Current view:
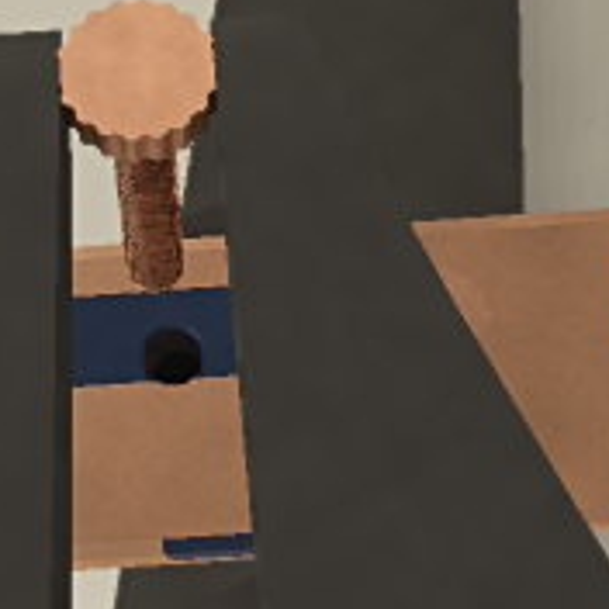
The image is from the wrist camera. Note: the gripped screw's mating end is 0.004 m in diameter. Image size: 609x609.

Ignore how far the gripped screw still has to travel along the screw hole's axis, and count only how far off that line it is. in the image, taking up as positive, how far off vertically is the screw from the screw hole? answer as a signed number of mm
+3.5 mm
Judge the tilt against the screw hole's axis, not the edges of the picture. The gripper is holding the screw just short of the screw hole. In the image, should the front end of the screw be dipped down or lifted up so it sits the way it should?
up
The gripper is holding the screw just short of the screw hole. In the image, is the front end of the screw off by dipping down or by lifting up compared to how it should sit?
down
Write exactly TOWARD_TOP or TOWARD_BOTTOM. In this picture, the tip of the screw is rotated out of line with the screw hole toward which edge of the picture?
TOWARD_BOTTOM
